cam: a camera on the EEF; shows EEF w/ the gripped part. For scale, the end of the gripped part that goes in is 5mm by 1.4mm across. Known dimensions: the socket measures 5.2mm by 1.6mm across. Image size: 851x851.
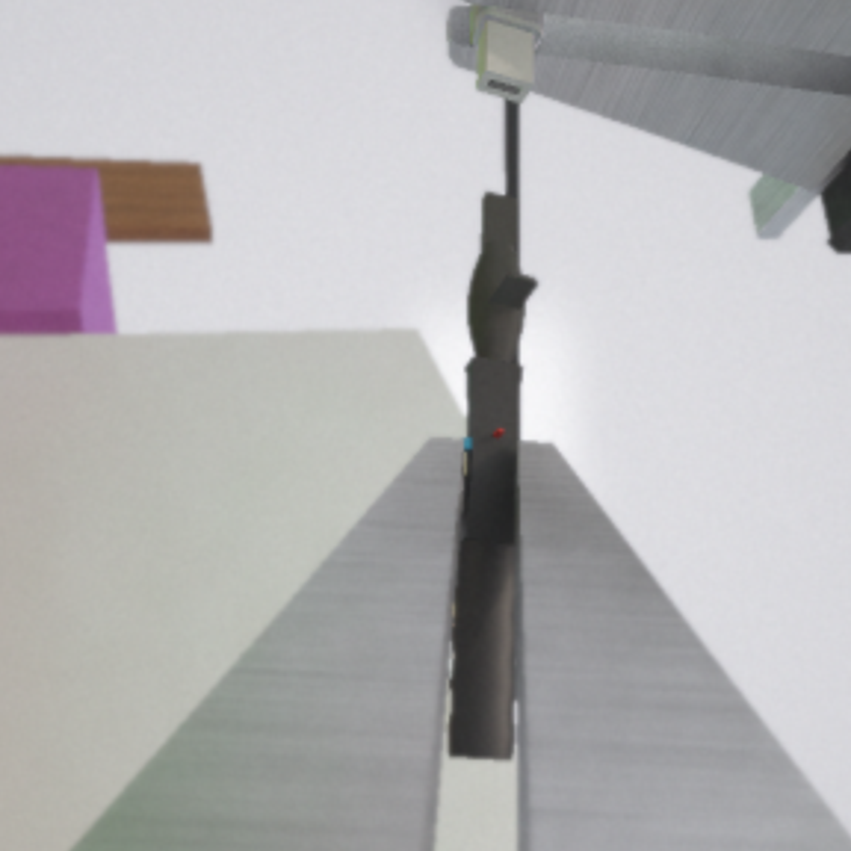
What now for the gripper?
It's lined up and straight, so push it straight in.
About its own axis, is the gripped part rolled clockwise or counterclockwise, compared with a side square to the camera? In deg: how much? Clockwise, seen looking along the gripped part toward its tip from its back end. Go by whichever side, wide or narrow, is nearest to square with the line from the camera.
Hard to tell from this view: somewhere between 29° clockwise and 0°. I'd look again from closer, or from another side.
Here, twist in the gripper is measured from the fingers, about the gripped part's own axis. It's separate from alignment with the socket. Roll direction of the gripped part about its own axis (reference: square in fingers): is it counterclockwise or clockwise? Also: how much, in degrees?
Can't tell exactly from this view: probably between 33° clockwise and 4° clockwise. A closer look or another angle would help.
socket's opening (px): [504, 87]
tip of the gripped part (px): [499, 197]
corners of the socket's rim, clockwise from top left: [490, 78], [521, 88], [518, 95], [486, 86]
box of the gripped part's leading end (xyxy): [482, 190, 517, 203]
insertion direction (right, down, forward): [0.05, -0.95, 0.32]
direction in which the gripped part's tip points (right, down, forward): [0.05, -0.95, 0.32]
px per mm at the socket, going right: 6.4
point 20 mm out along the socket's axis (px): [500, 194]
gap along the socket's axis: 21 mm
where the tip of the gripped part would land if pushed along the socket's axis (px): [504, 87]
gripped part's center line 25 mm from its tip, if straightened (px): [494, 347]
